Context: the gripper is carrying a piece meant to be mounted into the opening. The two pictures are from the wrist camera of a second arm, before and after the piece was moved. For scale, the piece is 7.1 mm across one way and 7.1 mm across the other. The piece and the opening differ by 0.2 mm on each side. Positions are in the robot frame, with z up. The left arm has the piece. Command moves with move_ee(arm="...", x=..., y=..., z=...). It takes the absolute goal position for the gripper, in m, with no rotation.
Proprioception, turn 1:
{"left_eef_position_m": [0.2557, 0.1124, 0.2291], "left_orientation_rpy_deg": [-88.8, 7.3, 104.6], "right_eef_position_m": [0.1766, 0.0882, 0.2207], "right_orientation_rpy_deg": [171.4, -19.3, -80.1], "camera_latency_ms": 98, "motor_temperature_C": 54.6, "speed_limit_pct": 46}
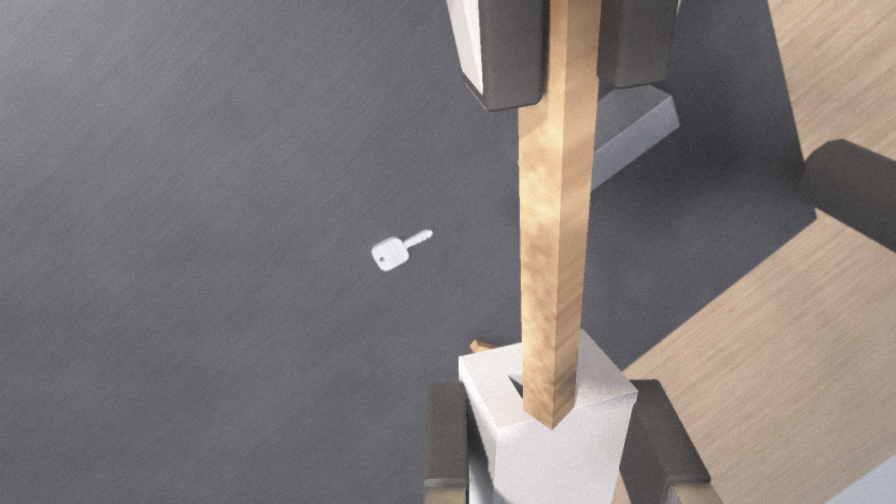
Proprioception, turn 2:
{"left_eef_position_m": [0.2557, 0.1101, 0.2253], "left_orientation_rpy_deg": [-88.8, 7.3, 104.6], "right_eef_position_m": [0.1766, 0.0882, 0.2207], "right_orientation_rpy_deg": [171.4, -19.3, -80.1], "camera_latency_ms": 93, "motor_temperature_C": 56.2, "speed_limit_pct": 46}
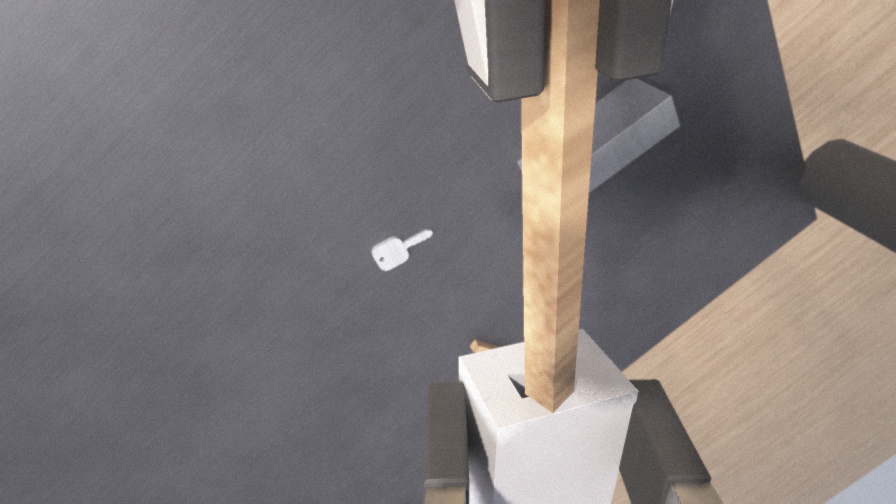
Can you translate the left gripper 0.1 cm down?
move_ee(arm="left", x=0.2557, y=0.1101, z=0.2243)
